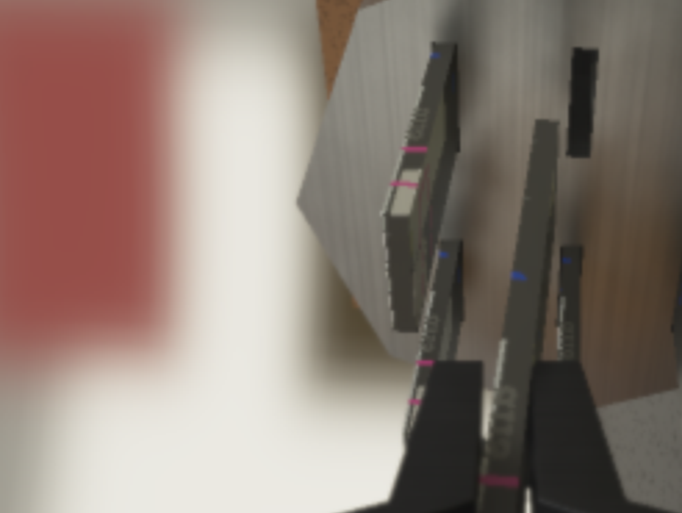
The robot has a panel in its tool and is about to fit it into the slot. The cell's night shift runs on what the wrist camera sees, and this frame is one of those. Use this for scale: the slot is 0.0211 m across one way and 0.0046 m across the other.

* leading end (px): (545, 177)
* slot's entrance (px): (581, 105)
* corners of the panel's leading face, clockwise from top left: (535, 118), (559, 119), (555, 230), (532, 229)
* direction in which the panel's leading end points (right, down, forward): [0.10, -0.65, 0.76]
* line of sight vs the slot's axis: 26 deg
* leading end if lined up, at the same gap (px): (581, 175)
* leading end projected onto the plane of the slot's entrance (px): (550, 107)
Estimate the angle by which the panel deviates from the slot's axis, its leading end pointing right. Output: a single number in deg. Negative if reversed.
2
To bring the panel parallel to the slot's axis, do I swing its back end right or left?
right
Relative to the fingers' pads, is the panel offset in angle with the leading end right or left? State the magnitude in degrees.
5 deg right
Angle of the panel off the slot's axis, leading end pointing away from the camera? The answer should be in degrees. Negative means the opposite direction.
0
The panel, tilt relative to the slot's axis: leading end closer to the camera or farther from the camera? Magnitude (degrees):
0 deg
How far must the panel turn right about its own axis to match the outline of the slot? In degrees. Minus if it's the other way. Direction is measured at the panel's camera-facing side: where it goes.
1
